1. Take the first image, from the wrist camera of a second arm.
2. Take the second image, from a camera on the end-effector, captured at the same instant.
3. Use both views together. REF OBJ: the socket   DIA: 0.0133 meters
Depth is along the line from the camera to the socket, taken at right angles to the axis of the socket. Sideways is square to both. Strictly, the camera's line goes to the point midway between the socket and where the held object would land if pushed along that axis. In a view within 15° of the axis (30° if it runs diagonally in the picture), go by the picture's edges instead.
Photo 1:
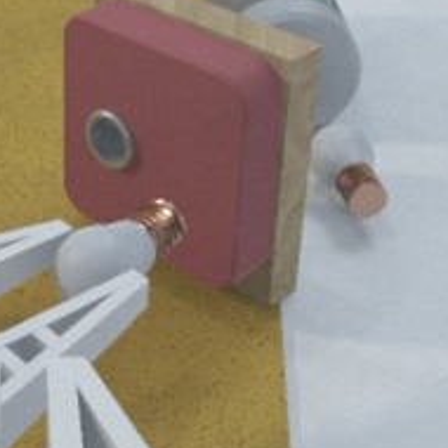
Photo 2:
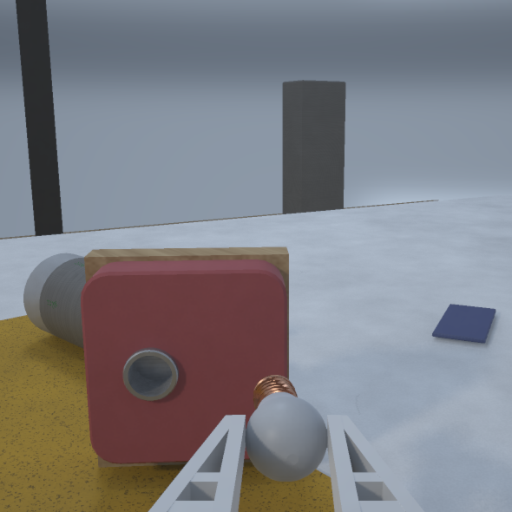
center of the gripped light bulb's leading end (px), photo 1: (166, 221)
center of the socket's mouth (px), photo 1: (107, 141)
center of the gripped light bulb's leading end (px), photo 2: (273, 393)
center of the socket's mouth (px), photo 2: (150, 376)
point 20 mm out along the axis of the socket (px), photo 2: (139, 405)
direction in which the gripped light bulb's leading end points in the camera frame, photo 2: [-0.14, -0.21, 0.97]
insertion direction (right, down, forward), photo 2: [-0.07, -0.21, 0.98]
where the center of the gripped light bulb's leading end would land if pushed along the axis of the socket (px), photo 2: (270, 367)
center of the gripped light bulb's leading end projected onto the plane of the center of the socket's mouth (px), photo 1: (217, 190)
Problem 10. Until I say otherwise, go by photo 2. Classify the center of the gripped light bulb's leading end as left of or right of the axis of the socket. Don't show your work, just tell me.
right
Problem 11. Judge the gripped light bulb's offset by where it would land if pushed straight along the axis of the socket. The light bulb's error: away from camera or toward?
Toward the camera.
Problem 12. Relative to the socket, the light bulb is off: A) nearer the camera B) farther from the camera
A
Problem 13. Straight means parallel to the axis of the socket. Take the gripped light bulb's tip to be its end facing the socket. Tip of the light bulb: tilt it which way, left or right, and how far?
4° to the right
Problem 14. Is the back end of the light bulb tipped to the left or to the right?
right
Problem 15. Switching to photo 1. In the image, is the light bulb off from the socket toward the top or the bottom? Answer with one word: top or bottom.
bottom
